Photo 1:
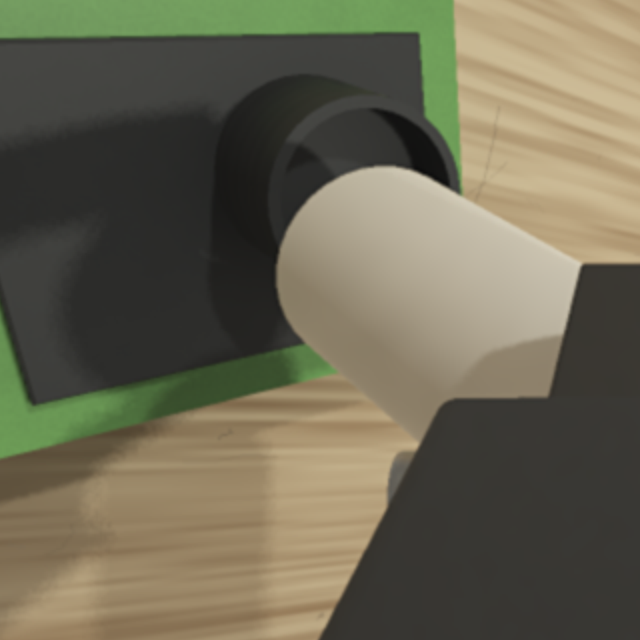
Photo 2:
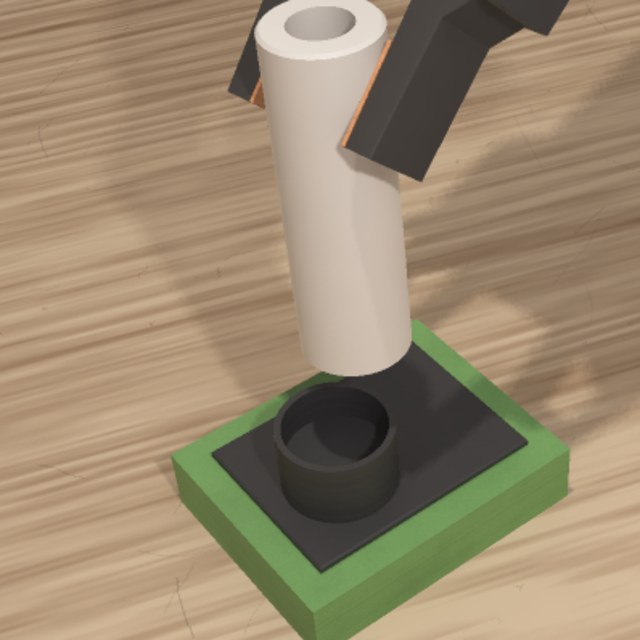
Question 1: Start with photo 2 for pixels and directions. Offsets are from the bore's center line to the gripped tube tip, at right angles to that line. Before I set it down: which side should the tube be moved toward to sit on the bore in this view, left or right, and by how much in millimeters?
Left, 9 millimeters
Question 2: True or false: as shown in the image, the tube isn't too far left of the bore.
True
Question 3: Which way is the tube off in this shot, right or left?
It's off to the right.
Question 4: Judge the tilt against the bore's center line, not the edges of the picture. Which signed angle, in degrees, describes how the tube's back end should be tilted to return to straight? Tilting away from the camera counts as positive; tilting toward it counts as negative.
-3°
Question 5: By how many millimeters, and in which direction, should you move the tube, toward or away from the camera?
9 mm toward the camera
